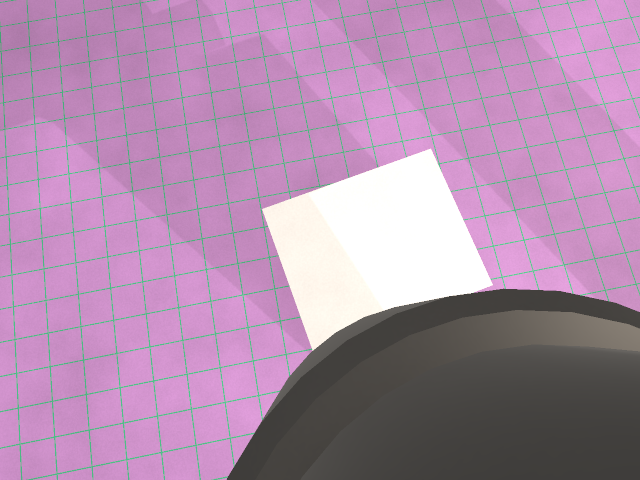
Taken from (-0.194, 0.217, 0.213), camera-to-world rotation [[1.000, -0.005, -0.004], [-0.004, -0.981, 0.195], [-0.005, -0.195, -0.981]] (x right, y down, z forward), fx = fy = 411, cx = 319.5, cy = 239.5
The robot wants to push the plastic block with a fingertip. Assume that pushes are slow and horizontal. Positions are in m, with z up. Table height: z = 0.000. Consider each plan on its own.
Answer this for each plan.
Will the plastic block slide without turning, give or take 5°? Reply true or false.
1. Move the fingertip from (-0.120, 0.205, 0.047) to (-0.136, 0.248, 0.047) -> false
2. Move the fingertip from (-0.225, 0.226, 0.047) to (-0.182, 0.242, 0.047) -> true
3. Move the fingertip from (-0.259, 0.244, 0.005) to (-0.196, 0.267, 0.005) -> false
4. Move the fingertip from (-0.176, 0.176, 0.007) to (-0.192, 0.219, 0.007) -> false
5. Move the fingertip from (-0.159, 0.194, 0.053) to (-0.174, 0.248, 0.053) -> true
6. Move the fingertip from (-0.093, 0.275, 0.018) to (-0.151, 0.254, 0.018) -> true
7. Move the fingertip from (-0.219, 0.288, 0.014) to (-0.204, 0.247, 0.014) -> false
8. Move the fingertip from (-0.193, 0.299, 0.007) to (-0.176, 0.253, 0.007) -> true
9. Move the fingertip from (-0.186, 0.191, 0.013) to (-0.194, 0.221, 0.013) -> false
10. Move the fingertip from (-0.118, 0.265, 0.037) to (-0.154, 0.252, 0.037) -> true
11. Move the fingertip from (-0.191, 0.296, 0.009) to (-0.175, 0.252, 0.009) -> true
